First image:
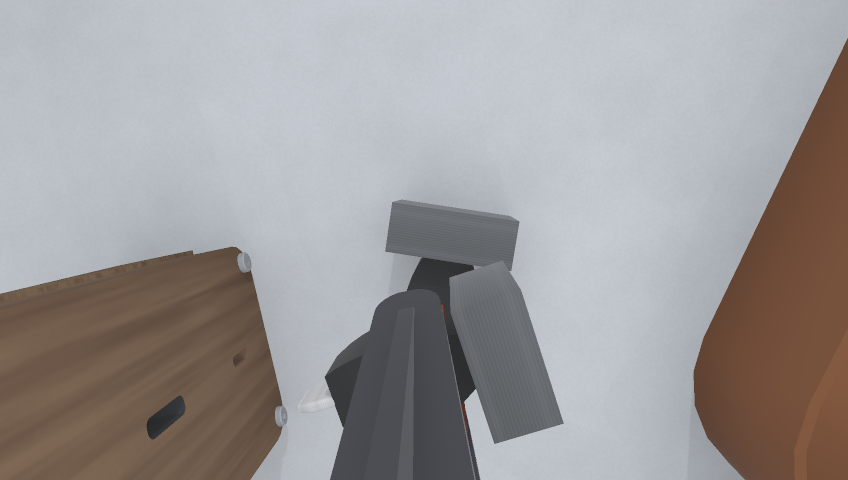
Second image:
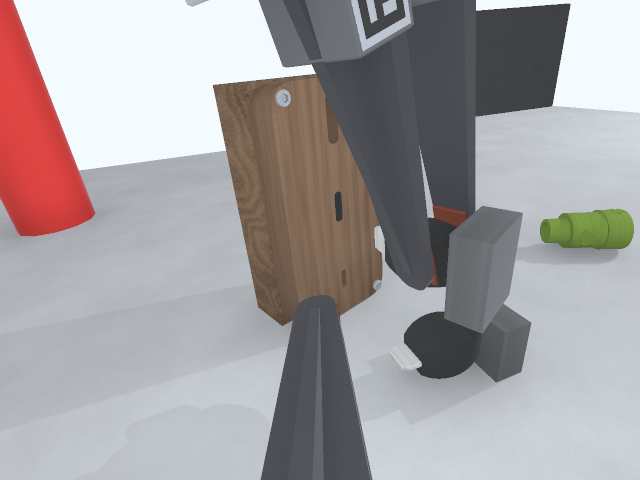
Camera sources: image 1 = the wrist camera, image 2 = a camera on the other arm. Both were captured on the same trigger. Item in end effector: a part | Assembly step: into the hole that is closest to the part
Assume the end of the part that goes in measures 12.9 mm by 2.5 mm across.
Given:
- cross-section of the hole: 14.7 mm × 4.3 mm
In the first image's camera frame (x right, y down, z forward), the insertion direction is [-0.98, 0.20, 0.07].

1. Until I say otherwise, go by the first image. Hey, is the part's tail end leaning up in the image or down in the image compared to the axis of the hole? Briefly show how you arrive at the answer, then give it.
Tip at (304, 400)
30 mm back along its center line: (438, 359)
If it were straight, that would be at (442, 375)
The difference has a component of 16.3 px up in the image
At about 4.9 px/mm, that's 16.3 / 4.9 = 3.3 mm
Its tail end leans asin(3.3 / 30) = 6° that way, so its tip points down in the image
=> up
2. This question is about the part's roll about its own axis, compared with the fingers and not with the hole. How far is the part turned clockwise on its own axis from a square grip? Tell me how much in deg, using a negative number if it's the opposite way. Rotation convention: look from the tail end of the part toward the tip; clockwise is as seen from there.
16
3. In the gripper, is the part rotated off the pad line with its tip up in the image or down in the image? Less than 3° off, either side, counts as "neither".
down
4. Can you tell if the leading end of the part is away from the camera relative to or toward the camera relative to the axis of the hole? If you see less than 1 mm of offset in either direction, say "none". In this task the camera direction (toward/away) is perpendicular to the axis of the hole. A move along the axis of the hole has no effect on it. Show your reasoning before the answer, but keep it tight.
The first image: tip at (304, 400), hole at (167, 416)
The second image: tip at (375, 237), hole at (338, 206)
Let g be the gap along the axis, d the offset away from the first image's camera, and s the offset downward in the first image
s ≈ 2.0 mm
In the first image it looks 26.5 mm out along the axis: 0.86 g + 0.51 d = 26.5
In the second image it looks 7.6 mm across the axis (down is positive): 0.98 d + 0.19 s = 7.6
Solving: g = 26.4 mm, d = 7.4 mm
=> away
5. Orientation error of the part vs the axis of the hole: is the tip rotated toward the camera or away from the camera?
away
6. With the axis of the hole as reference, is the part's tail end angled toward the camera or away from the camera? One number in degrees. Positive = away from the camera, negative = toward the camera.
-2
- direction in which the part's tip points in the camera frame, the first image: [-0.95, 0.31, 0.08]
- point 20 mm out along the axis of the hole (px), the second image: (370, 216)
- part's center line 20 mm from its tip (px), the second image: (419, 249)
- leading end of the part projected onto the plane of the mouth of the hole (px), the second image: (333, 222)
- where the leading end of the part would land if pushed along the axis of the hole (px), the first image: (186, 422)
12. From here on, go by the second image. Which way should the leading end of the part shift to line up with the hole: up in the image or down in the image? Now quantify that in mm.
7.6 mm up
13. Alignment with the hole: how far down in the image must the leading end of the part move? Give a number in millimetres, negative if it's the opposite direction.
-7.6
